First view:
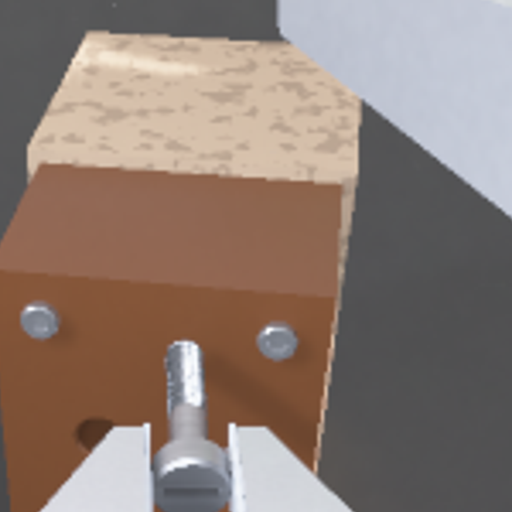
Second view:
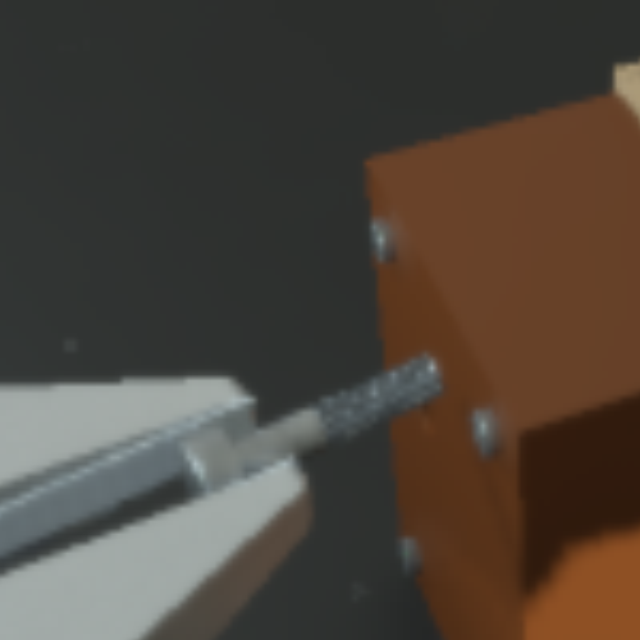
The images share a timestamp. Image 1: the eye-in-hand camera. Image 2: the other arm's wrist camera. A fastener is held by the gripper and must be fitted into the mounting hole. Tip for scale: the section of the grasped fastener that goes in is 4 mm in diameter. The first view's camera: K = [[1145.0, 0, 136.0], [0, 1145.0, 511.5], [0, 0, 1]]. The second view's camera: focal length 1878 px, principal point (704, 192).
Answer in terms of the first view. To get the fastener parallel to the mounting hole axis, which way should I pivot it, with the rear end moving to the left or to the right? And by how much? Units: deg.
9 degrees left

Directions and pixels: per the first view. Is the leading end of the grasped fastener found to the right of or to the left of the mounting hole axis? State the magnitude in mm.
6.7 mm right

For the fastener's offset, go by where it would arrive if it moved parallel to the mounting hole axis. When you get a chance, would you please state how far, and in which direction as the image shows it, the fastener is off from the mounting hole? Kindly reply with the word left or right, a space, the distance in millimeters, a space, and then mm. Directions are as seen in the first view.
right 6.7 mm

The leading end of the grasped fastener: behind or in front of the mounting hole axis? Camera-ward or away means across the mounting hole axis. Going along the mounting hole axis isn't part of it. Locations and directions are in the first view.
in front

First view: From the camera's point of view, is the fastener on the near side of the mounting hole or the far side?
The near side.
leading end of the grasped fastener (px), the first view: (184, 354)
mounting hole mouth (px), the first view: (100, 438)
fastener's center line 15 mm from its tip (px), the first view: (189, 443)
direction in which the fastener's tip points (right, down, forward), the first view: [0.00, -0.68, 0.74]
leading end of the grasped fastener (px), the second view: (433, 375)
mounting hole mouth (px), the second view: (421, 402)
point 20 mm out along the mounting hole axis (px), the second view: (214, 469)
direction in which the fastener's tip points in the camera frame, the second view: [0.81, -0.36, 0.46]
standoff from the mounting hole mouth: 1.8 mm
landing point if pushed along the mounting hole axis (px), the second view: (452, 368)
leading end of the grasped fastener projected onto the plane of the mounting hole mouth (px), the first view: (186, 345)
